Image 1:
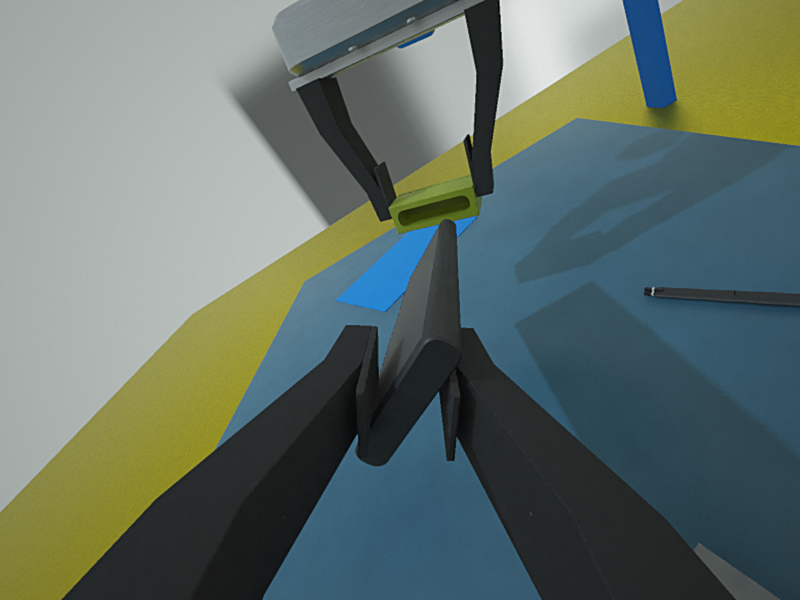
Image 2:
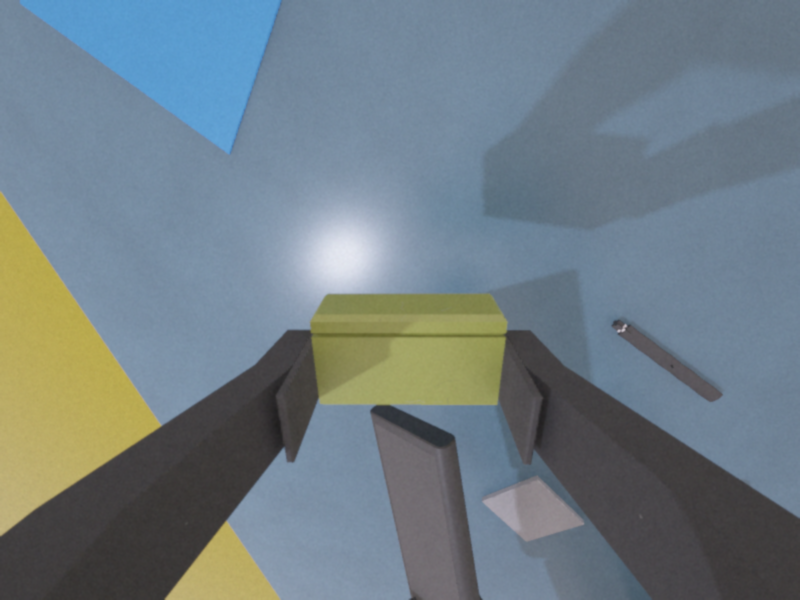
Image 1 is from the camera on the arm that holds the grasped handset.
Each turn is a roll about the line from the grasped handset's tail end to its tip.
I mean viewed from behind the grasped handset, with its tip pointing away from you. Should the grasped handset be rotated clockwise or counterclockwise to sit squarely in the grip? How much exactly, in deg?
Counterclockwise, 26°
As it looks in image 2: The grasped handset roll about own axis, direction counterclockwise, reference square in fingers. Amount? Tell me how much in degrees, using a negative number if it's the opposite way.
26
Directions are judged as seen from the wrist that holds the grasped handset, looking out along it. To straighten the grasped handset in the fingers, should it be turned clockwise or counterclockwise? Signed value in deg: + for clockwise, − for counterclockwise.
-26
